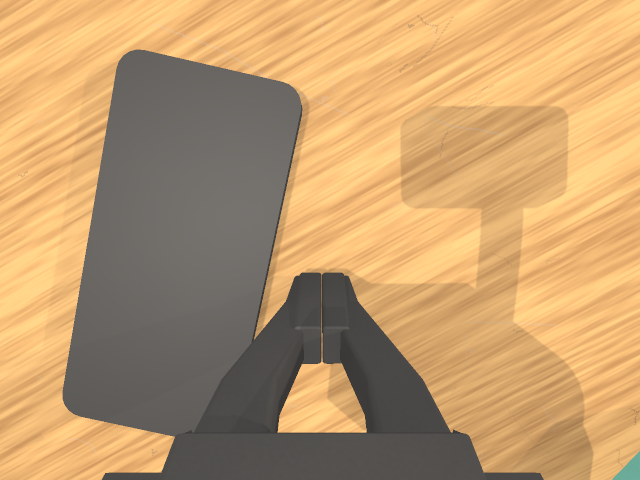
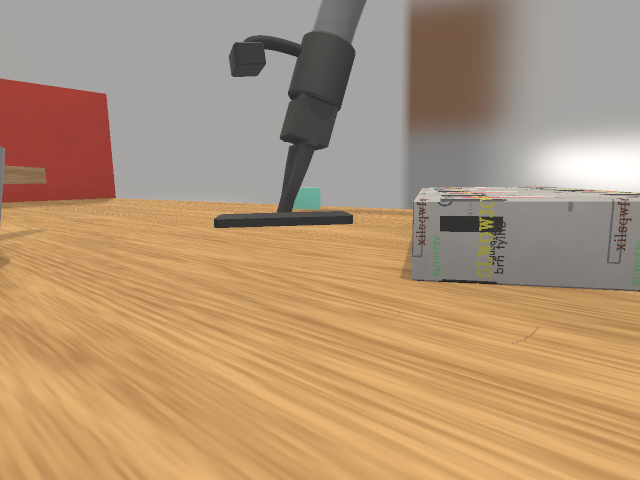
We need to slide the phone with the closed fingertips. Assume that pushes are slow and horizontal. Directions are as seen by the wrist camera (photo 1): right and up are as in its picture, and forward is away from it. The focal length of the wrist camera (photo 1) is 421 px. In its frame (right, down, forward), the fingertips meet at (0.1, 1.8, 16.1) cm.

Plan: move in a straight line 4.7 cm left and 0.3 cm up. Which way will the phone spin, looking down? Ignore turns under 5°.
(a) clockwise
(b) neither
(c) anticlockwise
a

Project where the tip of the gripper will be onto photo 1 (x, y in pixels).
(200, 279)

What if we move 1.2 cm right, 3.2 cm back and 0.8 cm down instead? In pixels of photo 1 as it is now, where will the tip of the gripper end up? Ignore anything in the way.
(361, 326)

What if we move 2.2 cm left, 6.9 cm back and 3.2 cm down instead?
(220, 469)

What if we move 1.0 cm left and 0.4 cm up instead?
(296, 277)
